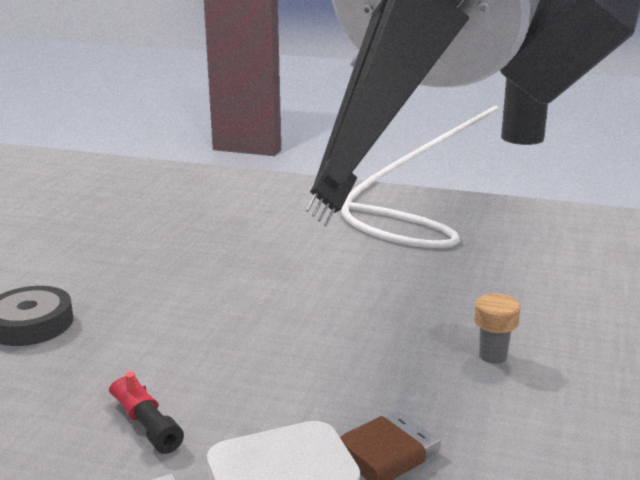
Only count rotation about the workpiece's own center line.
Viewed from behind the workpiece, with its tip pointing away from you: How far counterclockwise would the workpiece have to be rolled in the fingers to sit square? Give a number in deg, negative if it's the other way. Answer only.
-7.7
